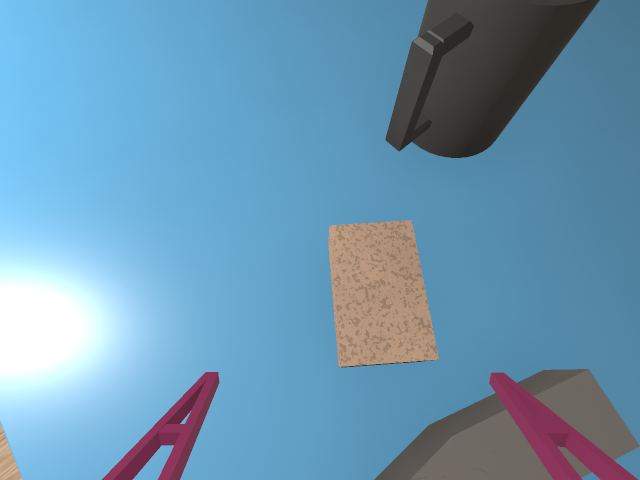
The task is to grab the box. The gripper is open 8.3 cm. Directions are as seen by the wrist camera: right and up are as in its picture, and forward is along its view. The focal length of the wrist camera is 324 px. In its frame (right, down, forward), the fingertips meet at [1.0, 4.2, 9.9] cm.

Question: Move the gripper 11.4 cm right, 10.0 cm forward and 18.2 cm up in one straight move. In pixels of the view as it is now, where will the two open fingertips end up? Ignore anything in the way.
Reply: [454, 12] and [589, 11]

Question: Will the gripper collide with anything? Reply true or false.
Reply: true

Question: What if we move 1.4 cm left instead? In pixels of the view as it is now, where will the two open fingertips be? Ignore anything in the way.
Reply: [171, 377] and [442, 377]

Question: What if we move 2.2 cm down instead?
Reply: [218, 447] and [490, 448]

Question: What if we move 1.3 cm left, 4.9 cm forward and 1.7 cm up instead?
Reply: [224, 294] and [405, 294]

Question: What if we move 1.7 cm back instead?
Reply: [198, 406] and [524, 407]

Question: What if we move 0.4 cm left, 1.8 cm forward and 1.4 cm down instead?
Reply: [223, 394] and [454, 395]

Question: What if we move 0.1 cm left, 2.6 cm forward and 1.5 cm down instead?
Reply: [238, 387] and [453, 387]

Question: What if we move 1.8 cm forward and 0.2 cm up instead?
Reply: [234, 350] and [464, 350]

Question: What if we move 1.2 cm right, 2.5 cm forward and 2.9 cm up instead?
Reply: [269, 273] and [485, 273]
